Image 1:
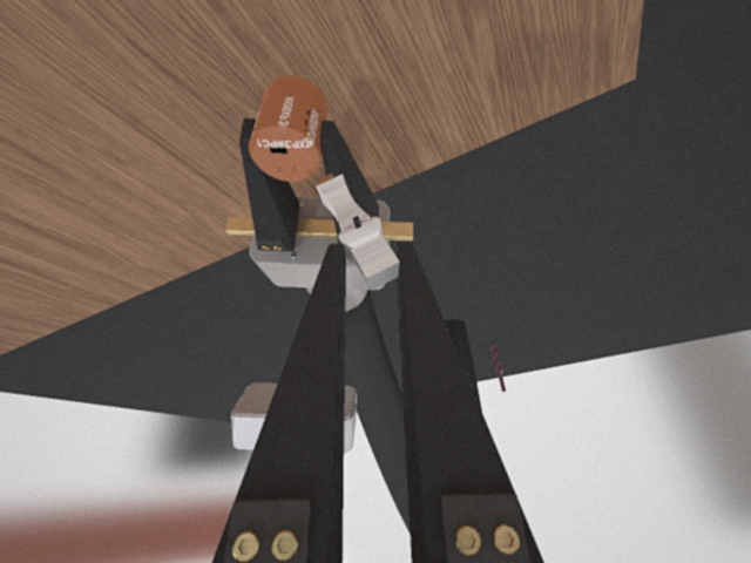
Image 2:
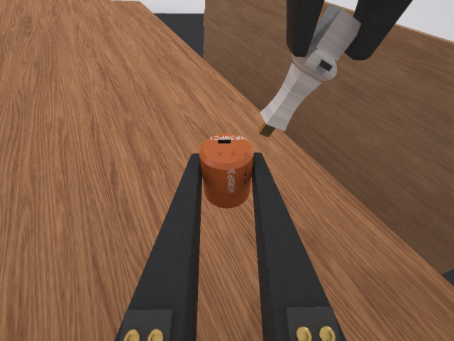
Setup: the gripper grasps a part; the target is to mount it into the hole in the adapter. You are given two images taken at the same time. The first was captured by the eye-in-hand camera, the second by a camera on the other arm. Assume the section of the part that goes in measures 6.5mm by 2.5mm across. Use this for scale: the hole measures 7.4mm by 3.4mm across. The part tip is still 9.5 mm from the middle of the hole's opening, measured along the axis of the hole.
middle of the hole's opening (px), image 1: (278, 150)
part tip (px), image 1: (325, 178)
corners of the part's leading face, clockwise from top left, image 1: (318, 179), (331, 173), (333, 177), (320, 183)
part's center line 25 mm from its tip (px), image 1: (347, 214)
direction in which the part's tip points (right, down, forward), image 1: [-0.42, -0.74, 0.52]
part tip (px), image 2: (263, 134)
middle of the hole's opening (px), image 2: (224, 141)
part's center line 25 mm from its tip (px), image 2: (291, 94)
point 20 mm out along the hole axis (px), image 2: (223, 111)
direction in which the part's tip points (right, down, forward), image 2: [-0.45, 0.69, 0.57]
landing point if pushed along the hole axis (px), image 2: (261, 147)
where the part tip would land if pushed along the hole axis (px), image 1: (328, 163)
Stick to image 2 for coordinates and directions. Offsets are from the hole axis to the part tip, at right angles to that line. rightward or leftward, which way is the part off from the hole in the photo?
rightward
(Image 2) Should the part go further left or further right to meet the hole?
left
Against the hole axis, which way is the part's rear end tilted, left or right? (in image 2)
right
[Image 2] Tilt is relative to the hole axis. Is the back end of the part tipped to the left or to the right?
right
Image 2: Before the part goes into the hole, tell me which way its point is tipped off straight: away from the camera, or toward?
Toward
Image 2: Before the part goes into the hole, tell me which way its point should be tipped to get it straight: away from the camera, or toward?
Away
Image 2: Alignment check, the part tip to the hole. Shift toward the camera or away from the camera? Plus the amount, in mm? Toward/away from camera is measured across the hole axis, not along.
away, 4.4 mm
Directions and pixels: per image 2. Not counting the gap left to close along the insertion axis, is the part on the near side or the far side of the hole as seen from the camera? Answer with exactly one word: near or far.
near
